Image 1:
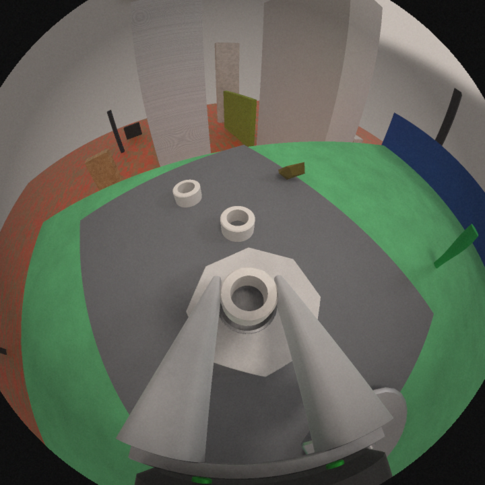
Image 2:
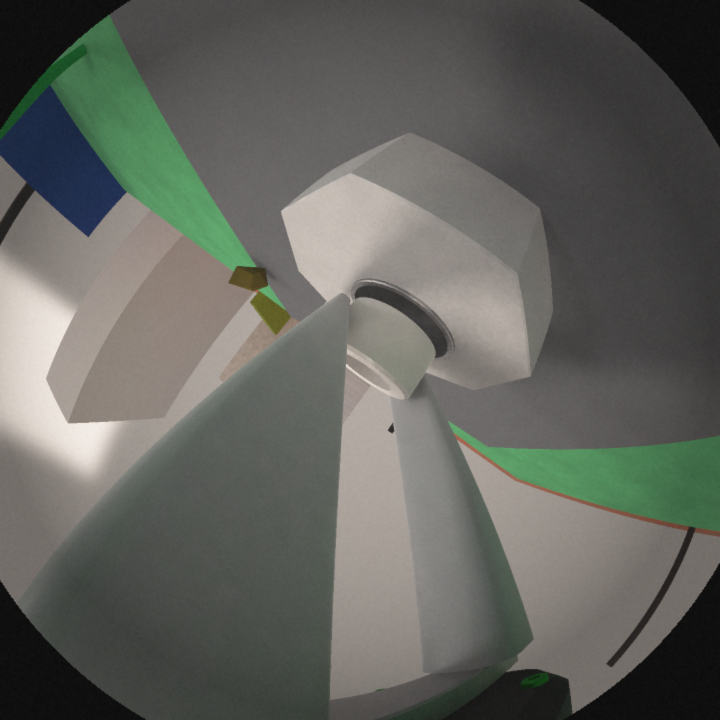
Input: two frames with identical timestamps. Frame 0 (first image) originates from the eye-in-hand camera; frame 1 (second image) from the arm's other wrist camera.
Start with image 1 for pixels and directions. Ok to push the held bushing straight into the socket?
Yes. It's lined up and straight, so push it straight in.
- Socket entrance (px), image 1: x=247, y=303
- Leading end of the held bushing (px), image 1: x=247, y=300
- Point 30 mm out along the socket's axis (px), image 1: x=249, y=291
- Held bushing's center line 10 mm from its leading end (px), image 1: x=248, y=296
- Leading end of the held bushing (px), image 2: x=392, y=331
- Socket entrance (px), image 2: x=399, y=324
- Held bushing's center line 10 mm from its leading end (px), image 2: x=378, y=351
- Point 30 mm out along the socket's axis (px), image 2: x=355, y=386
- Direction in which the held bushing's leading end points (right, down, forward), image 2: [0.58, -0.79, 0.20]
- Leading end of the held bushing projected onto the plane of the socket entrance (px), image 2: x=397, y=324
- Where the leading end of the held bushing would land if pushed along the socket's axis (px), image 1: x=247, y=301
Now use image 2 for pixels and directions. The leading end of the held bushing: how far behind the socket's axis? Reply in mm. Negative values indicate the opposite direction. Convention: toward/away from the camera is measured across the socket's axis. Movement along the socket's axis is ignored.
1
